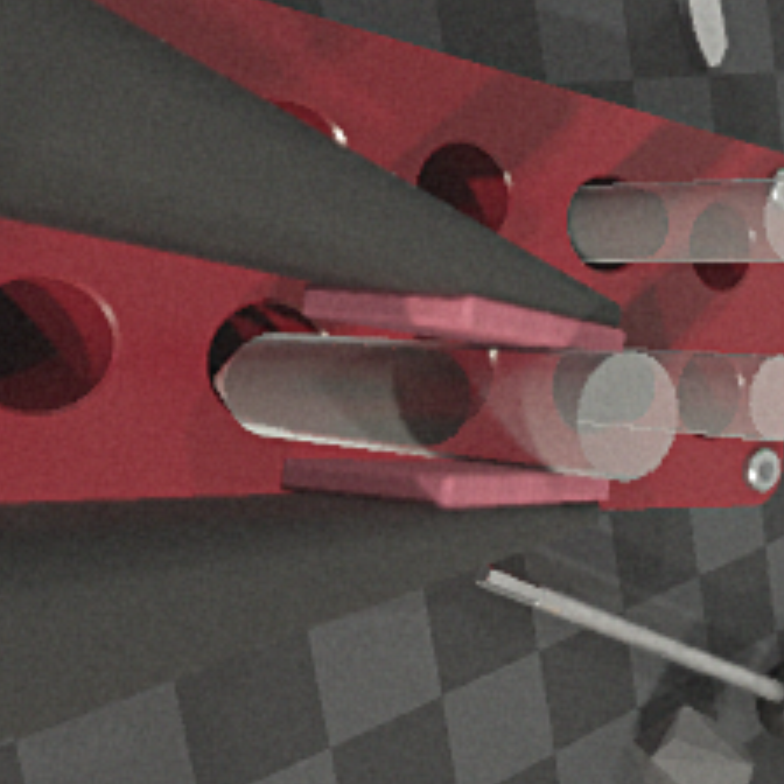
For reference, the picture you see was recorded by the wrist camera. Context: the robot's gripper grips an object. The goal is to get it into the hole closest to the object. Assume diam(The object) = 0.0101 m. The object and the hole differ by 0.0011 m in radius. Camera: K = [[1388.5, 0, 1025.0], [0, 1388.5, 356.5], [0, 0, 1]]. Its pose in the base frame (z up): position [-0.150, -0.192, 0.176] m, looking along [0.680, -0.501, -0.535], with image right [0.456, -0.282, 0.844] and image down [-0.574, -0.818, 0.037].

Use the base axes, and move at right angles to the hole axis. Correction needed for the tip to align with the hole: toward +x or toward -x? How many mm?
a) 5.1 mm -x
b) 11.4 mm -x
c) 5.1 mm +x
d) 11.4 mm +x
c
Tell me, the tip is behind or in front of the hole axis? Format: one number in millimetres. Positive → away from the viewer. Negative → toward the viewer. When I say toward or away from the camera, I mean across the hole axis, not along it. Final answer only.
-4.8
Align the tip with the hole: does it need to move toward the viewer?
No
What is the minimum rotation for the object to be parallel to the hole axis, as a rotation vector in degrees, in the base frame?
[0, 0, 0]
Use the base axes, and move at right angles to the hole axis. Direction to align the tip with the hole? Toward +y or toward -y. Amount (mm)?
1.4 mm -y
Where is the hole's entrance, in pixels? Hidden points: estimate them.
(271, 361)
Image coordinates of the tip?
(227, 380)
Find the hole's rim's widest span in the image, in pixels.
119
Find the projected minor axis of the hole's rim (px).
116
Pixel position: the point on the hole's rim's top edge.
(277, 302)
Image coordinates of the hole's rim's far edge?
(327, 366)
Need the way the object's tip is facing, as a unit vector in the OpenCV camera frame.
[-0.84, -0.04, 0.54]
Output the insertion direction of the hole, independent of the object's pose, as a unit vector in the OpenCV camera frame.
[-0.84, -0.04, 0.54]
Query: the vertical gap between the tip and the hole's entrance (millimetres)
1.1
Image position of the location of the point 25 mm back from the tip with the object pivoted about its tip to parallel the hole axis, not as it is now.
(375, 392)
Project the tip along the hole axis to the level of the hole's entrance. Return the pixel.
(221, 379)
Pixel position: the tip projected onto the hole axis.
(277, 361)
